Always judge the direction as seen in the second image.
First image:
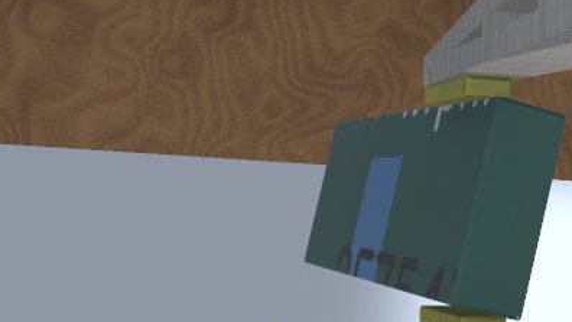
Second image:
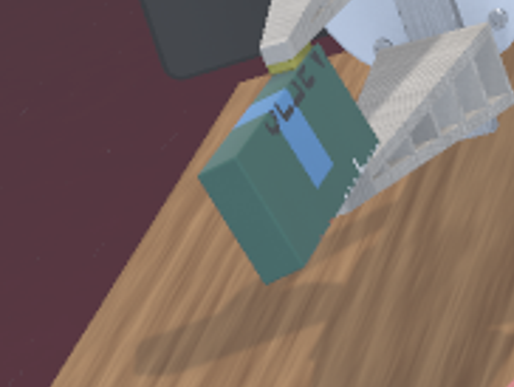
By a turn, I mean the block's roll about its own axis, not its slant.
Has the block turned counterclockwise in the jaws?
yes
